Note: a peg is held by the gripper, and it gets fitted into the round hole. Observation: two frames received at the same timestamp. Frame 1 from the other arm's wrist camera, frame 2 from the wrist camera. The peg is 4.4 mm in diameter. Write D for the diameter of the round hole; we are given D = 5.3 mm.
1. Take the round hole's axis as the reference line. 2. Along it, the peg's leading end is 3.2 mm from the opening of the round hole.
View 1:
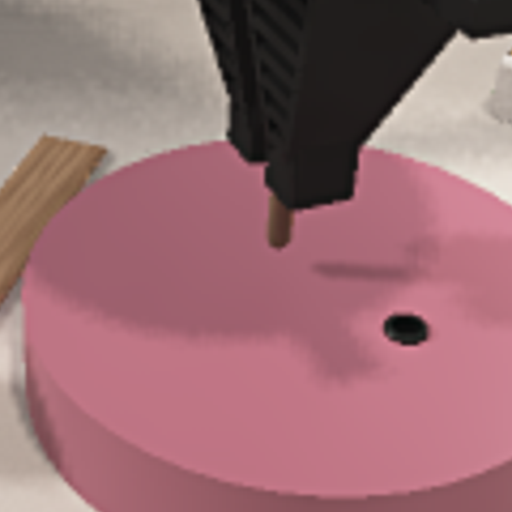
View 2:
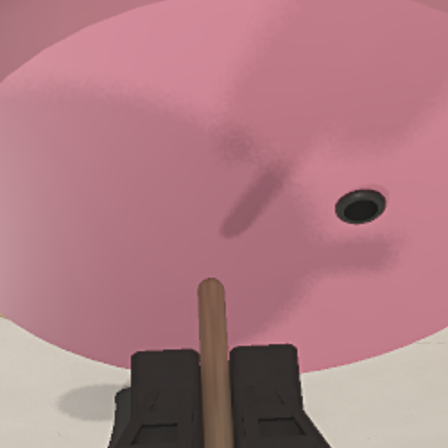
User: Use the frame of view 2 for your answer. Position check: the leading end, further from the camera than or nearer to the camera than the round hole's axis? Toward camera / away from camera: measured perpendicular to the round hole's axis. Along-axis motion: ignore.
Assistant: further
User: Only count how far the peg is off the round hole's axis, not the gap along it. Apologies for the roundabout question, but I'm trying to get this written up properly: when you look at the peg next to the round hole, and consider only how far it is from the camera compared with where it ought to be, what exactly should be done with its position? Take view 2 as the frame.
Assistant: Move it closer to the camera
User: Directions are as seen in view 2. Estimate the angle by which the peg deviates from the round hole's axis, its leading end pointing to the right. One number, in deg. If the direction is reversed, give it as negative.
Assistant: 0.0
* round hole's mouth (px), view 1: (407, 325)
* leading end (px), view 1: (278, 246)
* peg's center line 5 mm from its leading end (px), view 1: (280, 222)
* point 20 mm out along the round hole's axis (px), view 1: (424, 226)
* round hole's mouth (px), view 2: (361, 210)
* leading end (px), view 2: (210, 280)
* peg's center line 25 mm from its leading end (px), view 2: (217, 421)
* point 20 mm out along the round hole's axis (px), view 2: (381, 323)
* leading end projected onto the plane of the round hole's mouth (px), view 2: (209, 263)
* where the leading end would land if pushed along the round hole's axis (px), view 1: (276, 261)
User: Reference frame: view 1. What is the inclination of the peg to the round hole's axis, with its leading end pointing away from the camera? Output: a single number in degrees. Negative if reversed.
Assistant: 0.0
